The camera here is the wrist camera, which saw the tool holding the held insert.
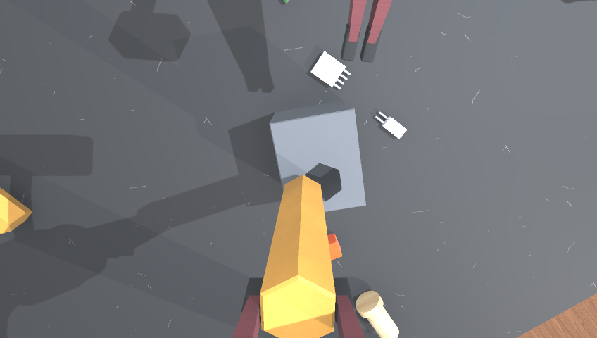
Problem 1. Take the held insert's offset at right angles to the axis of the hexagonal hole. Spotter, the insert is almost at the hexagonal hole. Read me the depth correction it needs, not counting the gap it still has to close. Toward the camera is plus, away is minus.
+4.7 mm
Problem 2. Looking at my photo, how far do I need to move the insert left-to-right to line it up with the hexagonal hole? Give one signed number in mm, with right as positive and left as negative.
+16.7 mm
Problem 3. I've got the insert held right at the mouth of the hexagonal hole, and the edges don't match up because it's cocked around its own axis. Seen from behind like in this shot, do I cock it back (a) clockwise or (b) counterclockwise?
b
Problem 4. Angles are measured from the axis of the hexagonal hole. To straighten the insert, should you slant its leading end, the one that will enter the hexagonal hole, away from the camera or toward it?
toward
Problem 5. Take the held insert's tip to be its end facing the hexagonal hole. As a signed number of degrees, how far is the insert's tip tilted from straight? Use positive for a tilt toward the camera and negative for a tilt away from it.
-3°
